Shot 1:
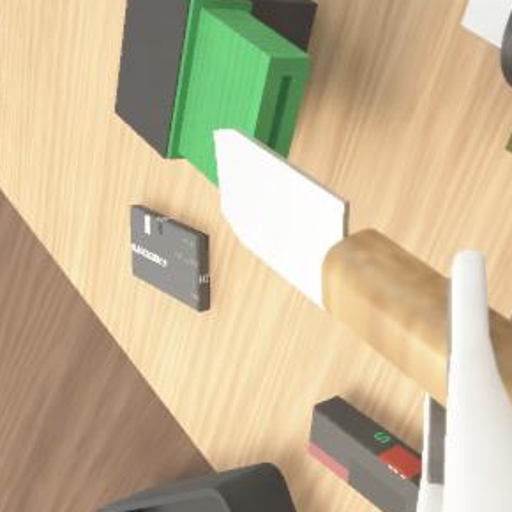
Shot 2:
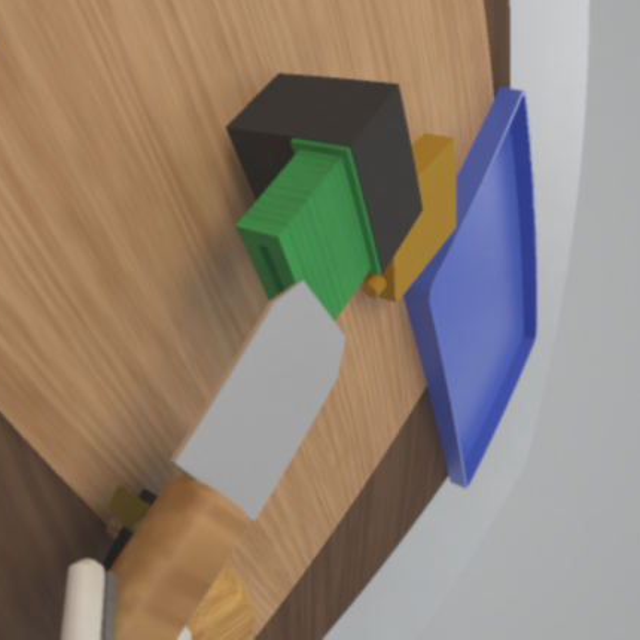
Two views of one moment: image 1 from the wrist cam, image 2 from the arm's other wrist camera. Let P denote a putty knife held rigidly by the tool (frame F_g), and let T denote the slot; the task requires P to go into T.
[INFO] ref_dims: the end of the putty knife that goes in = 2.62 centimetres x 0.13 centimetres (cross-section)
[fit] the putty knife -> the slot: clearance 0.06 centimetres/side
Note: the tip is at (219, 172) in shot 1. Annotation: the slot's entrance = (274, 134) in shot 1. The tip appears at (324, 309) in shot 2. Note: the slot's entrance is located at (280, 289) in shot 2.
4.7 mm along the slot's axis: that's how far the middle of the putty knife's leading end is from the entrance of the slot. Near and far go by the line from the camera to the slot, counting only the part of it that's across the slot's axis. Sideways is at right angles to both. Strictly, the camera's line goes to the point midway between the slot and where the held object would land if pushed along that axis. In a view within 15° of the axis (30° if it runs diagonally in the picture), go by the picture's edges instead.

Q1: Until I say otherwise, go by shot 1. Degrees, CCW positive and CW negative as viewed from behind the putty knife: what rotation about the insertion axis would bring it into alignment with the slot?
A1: -13°
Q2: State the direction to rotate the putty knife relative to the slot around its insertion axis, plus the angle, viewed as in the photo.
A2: clockwise, 13°
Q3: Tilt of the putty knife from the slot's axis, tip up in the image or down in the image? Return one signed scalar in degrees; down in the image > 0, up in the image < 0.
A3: 4
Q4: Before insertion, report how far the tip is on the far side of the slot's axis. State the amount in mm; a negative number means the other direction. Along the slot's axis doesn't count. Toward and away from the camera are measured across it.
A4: -9.5
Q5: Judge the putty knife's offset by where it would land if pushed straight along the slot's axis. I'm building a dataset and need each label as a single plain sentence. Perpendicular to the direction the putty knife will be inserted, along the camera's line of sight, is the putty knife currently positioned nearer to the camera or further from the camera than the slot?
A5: It is positioned nearer to the camera.
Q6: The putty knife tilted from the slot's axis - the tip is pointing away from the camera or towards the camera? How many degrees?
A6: 5 deg away
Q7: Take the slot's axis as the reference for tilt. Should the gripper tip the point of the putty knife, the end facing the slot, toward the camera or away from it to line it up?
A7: Toward the camera
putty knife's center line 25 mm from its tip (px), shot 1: (290, 225)
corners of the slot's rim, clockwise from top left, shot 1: (282, 76), (292, 76), (266, 187), (257, 188)
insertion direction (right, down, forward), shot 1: [-0.69, -0.55, 0.46]
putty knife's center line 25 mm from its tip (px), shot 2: (262, 417)
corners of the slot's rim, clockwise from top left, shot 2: (257, 244), (267, 247), (300, 329), (291, 325)
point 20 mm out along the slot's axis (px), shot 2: (228, 357)
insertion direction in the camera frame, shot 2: [0.60, -0.71, 0.38]
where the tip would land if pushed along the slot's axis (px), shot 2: (336, 292)
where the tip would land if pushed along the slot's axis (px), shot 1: (207, 161)
